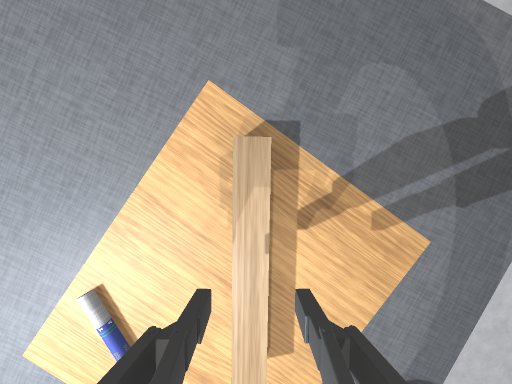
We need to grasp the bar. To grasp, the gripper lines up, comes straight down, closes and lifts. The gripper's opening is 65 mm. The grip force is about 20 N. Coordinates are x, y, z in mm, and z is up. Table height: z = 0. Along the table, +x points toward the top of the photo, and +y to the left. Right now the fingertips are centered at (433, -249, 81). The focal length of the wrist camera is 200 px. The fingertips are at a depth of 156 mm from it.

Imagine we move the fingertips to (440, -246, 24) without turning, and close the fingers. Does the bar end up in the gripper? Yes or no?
Yes

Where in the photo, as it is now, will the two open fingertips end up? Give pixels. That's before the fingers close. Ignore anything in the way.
(219, 262) and (281, 262)

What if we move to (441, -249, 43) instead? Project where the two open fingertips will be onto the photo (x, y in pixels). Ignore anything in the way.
(219, 268) and (286, 268)

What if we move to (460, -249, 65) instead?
(214, 258) and (291, 258)

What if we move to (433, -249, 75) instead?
(212, 295) and (293, 295)
